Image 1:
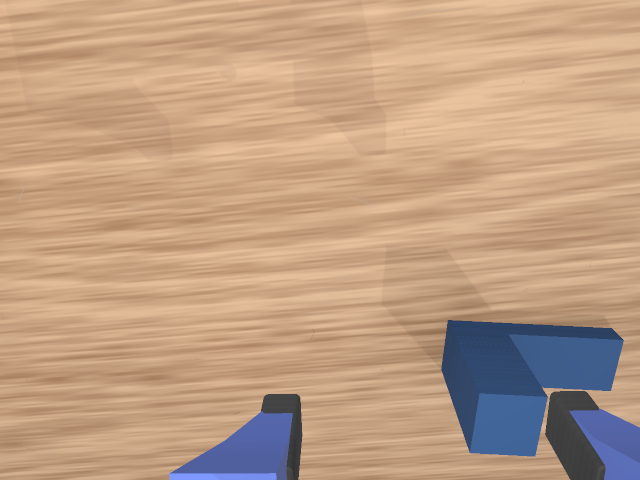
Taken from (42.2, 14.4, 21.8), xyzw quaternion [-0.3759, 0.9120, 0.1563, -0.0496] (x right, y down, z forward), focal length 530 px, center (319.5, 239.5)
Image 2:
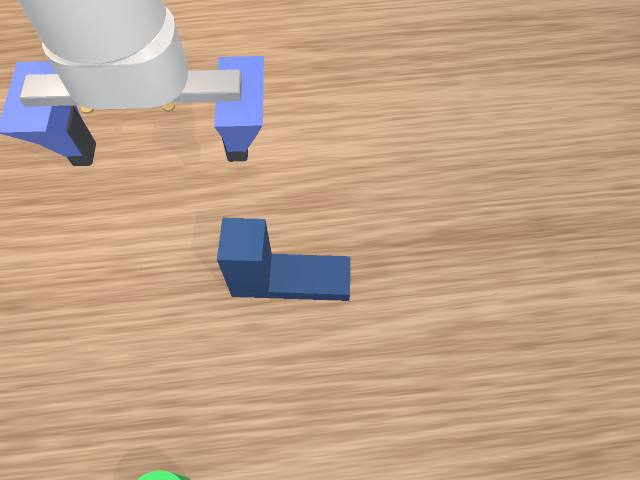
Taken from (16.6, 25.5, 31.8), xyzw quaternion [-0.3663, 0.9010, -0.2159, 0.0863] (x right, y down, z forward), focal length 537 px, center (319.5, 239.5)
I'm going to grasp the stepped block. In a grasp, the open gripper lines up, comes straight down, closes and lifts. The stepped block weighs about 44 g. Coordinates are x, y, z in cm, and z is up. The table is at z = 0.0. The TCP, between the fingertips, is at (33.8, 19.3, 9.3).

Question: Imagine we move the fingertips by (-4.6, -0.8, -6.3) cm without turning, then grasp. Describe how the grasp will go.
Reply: It's held firmly, and lifts cleanly.

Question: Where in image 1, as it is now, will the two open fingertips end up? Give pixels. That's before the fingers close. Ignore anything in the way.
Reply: (404, 373) and (573, 372)
